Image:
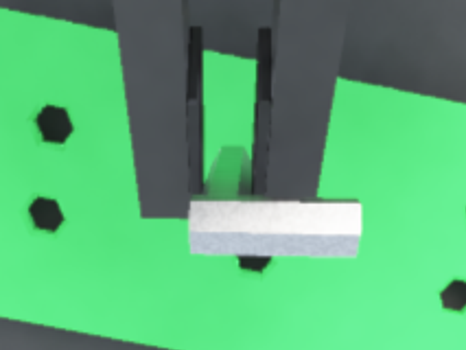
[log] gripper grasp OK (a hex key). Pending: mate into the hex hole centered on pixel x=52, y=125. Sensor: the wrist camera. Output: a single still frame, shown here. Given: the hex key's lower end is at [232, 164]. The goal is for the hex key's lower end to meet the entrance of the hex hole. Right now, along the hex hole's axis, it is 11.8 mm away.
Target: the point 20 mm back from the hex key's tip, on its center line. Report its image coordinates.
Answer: [228, 188]
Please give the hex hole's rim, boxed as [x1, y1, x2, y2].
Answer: [32, 104, 72, 146]
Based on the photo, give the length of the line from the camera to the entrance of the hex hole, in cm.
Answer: 15.3 cm
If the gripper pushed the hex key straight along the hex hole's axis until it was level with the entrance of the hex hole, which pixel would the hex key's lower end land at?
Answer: [234, 153]
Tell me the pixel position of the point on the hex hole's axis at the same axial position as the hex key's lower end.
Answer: [35, 134]
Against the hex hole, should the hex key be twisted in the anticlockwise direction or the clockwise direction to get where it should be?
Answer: clockwise
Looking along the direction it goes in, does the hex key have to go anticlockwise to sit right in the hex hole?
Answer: No
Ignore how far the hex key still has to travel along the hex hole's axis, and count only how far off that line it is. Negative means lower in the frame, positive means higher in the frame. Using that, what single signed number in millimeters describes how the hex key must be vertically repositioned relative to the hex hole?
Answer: +4.2 mm
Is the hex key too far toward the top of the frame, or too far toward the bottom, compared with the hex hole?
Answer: Too far toward the bottom
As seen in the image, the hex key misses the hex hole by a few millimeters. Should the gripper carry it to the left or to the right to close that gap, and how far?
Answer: To the left, 30.2 mm
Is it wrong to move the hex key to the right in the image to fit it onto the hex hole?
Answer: Yes
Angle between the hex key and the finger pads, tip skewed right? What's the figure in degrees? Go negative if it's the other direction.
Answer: 2
